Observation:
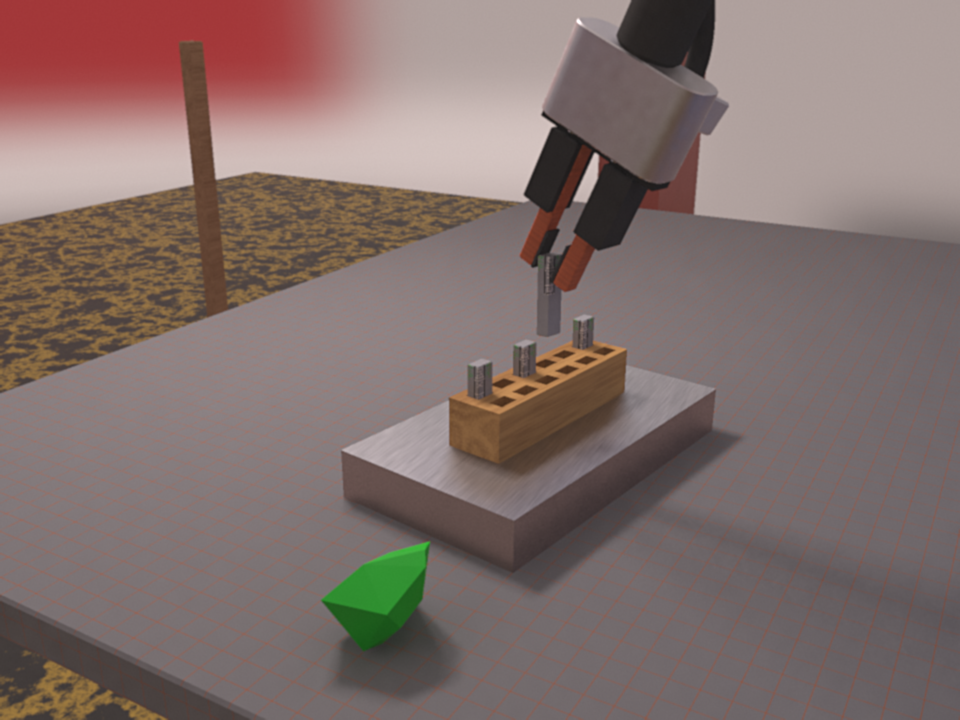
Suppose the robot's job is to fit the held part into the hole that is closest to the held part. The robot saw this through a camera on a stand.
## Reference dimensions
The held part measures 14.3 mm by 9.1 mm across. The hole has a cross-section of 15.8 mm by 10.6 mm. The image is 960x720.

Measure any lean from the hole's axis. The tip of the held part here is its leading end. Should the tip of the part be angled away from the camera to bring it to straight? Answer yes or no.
yes
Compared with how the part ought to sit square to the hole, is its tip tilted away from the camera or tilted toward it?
Toward it
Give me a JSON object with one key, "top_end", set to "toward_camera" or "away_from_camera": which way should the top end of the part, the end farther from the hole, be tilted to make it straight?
{"top_end": "toward_camera"}
